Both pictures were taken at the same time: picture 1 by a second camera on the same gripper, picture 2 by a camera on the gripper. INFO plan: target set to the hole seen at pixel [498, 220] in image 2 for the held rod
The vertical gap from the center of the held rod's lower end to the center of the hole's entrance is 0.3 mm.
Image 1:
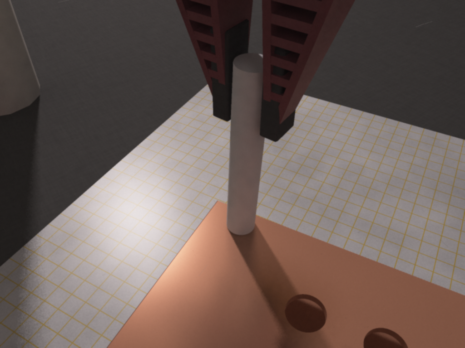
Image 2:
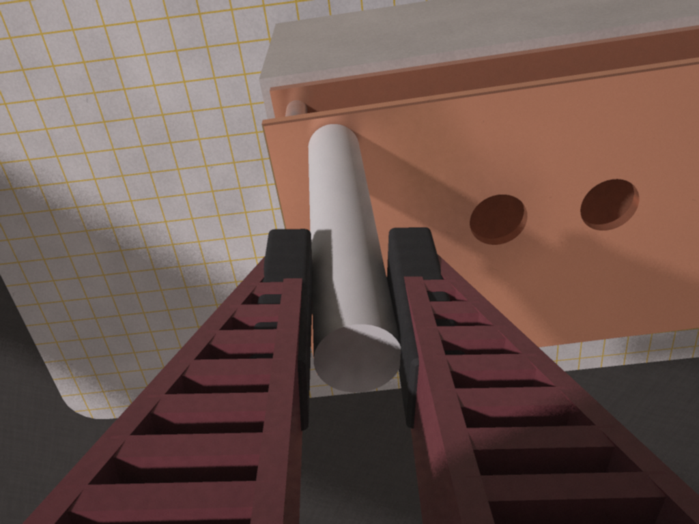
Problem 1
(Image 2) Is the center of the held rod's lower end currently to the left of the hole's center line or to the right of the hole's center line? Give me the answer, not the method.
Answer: left
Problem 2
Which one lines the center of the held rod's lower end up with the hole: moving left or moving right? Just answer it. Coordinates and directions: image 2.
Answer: right
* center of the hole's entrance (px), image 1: (305, 312)
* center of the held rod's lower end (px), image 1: (240, 223)
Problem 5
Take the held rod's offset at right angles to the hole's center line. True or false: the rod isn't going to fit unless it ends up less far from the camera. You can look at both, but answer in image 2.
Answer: False
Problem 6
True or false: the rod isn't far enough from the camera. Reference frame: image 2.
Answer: True
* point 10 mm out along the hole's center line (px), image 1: (309, 295)
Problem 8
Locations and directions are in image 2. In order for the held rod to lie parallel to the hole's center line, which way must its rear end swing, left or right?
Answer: left
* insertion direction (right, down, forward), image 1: [0.00, 0.73, 0.68]
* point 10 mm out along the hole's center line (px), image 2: (509, 242)
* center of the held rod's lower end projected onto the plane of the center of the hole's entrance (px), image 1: (240, 224)
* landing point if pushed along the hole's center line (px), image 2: (333, 147)
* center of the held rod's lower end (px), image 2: (333, 148)
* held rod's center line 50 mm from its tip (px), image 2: (349, 280)
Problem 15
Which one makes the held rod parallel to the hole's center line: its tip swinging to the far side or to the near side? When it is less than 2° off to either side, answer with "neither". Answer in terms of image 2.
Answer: neither
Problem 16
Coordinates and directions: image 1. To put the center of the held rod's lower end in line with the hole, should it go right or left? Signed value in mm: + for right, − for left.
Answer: 25
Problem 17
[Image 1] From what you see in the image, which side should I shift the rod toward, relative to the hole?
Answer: The right
